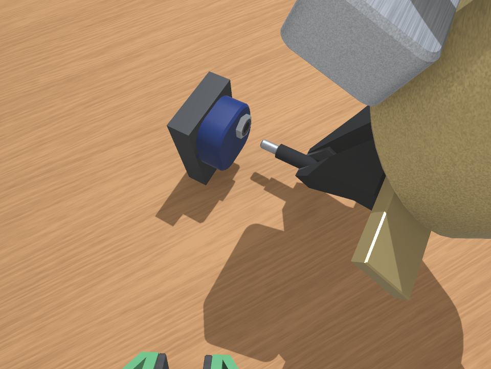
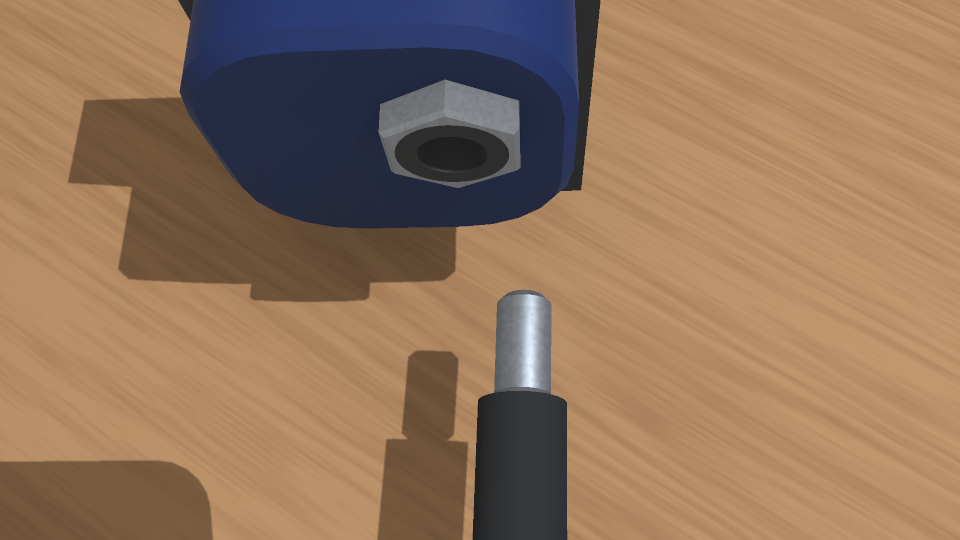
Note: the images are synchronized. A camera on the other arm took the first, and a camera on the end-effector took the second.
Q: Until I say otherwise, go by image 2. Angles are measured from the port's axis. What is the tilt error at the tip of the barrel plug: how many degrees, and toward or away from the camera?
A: 2° away from the camera

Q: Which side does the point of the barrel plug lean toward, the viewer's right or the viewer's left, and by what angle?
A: The viewer's right, 2°

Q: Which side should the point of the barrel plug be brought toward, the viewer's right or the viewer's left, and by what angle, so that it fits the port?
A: The viewer's left, 2°

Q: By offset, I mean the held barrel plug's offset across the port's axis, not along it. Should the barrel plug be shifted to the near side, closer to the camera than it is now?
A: Yes

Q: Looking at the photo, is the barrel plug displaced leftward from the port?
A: No

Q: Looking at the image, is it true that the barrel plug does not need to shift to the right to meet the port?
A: Yes

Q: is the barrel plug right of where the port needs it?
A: yes
